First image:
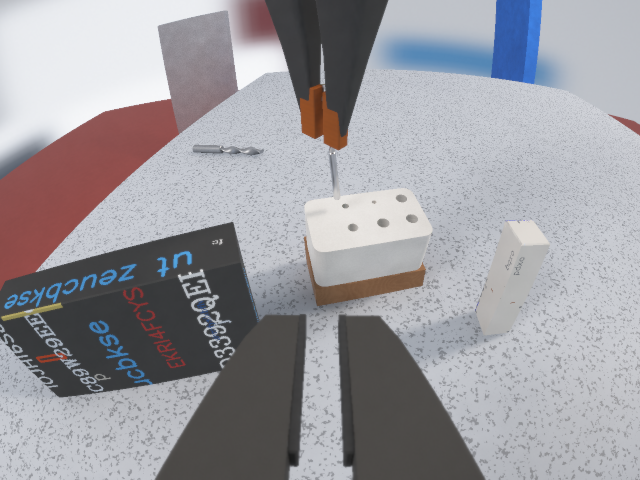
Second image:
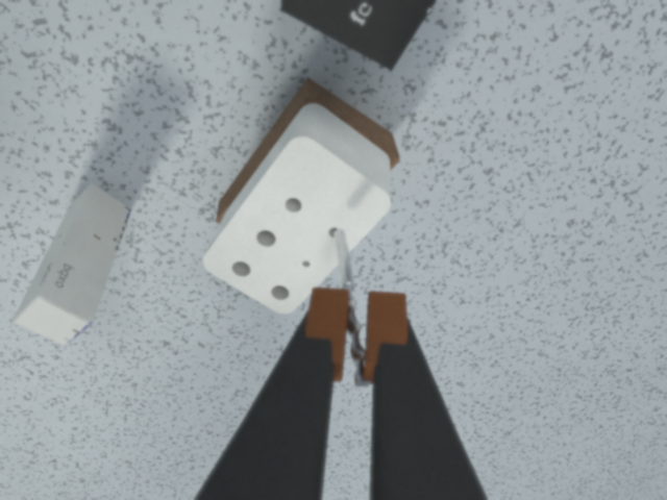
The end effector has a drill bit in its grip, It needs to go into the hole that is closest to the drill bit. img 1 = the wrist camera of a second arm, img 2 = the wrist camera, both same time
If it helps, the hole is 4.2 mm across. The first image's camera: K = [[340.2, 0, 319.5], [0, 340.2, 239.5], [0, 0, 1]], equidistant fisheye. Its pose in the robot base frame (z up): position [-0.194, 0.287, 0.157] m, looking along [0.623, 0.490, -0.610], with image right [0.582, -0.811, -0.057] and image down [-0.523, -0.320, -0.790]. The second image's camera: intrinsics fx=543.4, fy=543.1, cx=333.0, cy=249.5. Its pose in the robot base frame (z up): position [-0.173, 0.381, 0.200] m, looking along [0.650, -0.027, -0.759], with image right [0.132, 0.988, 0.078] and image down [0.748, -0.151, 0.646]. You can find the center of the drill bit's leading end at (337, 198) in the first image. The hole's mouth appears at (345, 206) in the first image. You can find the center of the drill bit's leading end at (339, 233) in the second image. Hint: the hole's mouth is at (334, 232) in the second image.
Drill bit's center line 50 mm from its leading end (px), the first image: (327, 114)
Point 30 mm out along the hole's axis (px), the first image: (347, 164)
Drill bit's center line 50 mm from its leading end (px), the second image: (355, 337)
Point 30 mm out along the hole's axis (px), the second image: (326, 284)
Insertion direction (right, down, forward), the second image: [0.08, -0.55, 0.83]
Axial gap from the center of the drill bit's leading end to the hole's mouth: 7.5 mm
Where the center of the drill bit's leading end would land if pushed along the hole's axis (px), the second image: (341, 221)
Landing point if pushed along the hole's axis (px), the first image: (337, 208)
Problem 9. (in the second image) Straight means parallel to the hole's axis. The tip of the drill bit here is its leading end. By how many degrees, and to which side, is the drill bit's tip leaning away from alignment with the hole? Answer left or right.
9 degrees, left
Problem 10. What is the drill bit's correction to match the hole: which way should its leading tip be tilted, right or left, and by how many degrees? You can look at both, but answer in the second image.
Right, 9 degrees
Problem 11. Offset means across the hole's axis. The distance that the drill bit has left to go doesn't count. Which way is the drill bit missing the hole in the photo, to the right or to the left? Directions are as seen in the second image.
It's missing it to the right.
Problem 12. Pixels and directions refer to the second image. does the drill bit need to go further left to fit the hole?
yes
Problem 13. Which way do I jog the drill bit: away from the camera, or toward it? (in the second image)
away
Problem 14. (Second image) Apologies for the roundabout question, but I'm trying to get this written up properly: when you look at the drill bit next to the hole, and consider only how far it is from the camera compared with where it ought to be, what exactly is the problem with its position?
It's too close to the camera
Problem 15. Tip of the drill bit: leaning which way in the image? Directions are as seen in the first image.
Right
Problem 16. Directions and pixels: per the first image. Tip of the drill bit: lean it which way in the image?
Left
